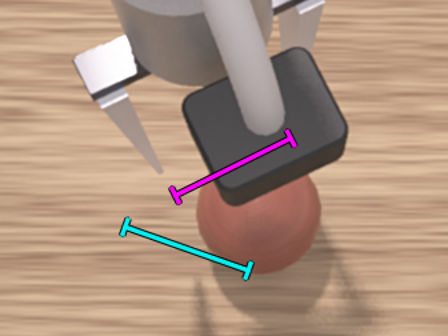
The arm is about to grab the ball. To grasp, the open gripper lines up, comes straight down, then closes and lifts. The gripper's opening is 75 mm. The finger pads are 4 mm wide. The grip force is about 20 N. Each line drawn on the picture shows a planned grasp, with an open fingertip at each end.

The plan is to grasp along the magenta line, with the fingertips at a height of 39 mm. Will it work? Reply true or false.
false
